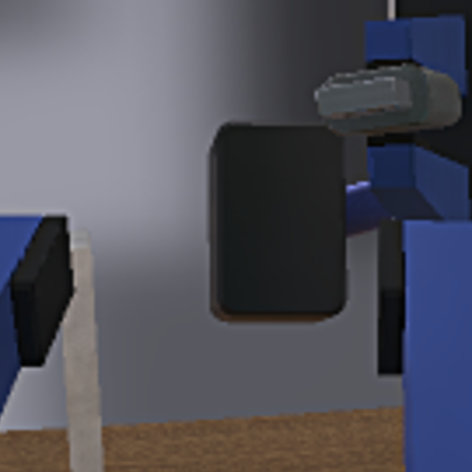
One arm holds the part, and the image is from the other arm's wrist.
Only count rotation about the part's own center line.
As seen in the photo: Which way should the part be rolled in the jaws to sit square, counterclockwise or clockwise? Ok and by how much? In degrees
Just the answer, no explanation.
6° clockwise

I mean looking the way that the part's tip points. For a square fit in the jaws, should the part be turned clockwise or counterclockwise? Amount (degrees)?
6° counterclockwise
